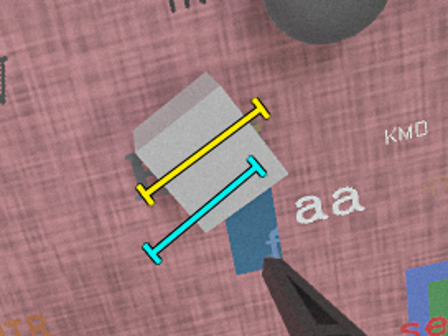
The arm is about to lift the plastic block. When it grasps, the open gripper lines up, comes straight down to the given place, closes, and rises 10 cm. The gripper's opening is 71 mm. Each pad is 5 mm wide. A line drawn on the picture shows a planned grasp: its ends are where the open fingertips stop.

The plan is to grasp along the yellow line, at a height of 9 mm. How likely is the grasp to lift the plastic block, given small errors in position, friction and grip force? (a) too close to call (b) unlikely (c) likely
c
